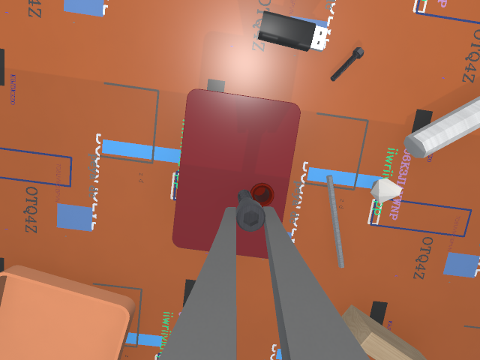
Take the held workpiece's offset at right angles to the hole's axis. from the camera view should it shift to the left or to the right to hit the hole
to the right

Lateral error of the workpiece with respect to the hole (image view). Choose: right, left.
Left

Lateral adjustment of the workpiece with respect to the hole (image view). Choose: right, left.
Right

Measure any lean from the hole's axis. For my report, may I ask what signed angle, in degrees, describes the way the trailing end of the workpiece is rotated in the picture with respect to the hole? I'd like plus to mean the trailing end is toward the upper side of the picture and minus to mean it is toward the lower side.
-3°

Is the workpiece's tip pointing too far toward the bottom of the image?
No

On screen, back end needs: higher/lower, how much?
Higher, 3°

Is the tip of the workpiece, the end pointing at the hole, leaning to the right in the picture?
No
